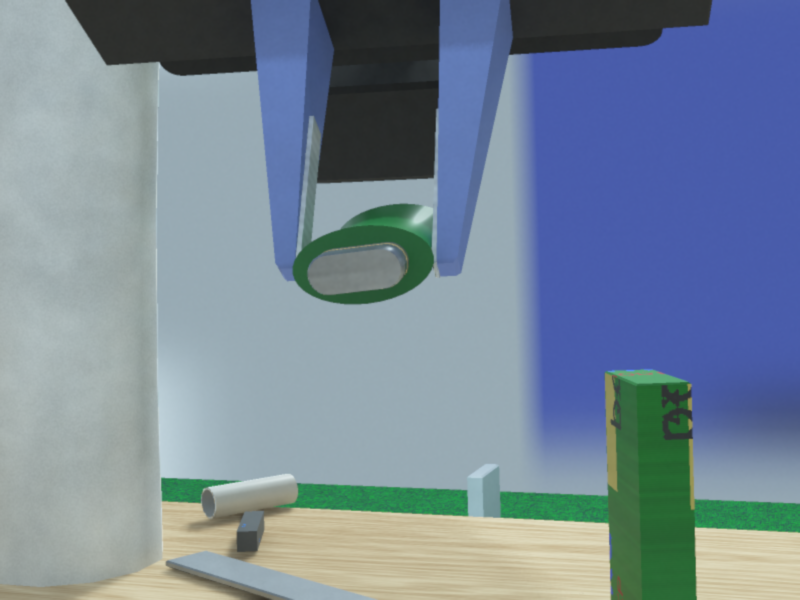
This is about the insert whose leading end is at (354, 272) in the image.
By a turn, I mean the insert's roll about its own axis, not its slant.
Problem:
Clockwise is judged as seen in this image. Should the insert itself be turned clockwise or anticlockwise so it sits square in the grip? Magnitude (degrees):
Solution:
5.0° clockwise

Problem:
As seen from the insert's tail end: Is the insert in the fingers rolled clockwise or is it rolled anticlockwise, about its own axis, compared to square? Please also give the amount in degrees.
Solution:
5.0° clockwise

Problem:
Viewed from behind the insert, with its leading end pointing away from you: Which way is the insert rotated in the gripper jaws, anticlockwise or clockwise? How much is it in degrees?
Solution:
5.0° clockwise

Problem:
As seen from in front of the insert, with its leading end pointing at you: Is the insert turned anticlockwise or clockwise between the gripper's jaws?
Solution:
anticlockwise
